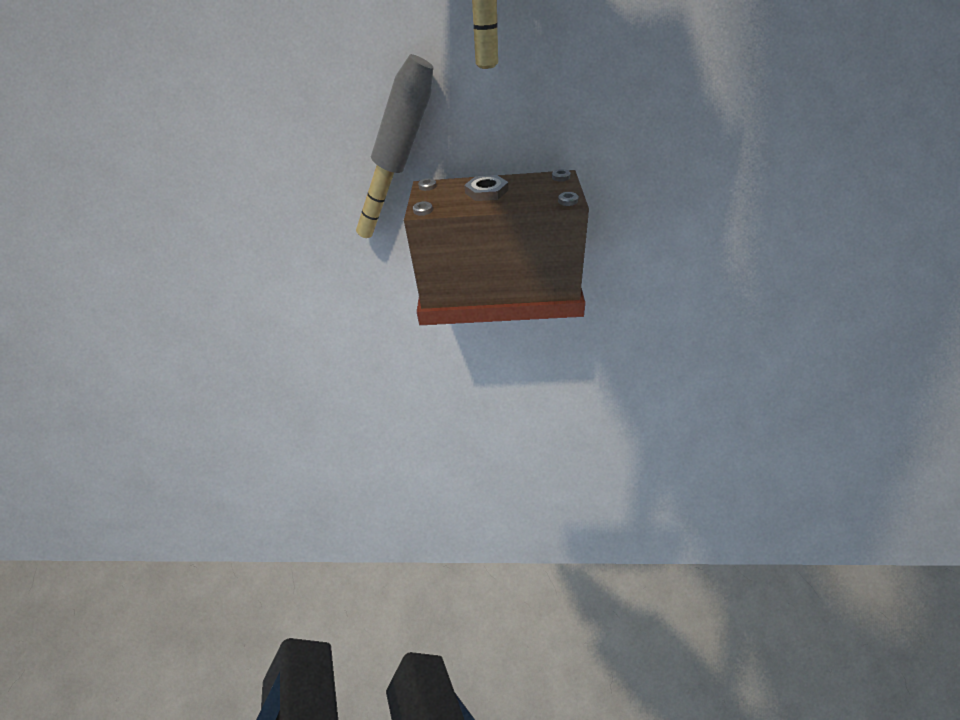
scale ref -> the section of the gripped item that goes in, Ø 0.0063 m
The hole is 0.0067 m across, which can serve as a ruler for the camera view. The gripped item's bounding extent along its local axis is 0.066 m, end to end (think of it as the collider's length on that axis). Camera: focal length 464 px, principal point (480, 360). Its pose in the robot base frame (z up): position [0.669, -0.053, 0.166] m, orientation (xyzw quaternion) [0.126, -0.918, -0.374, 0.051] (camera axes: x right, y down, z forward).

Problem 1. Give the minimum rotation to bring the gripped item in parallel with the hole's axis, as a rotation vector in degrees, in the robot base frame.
[0, 0, 1]

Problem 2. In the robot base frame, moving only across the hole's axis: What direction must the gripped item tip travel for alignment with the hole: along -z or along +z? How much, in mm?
2.9 mm +z

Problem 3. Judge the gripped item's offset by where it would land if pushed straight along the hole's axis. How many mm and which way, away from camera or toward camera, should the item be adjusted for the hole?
2.8 mm toward the camera.

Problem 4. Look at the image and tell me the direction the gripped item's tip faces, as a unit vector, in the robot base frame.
[-0.32, 0.95, 0.00]

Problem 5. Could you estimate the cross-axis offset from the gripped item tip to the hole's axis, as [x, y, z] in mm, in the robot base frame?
[2.1, 0.7, 2.9]
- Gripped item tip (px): (487, 66)
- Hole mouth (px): (486, 183)
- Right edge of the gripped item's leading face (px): (495, 66)
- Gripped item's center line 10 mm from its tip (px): (485, 22)
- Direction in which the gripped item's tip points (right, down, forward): [0.05, 0.71, 0.70]
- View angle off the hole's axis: 67 deg
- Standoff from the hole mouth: 31.8 mm
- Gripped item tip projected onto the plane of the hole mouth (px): (492, 179)
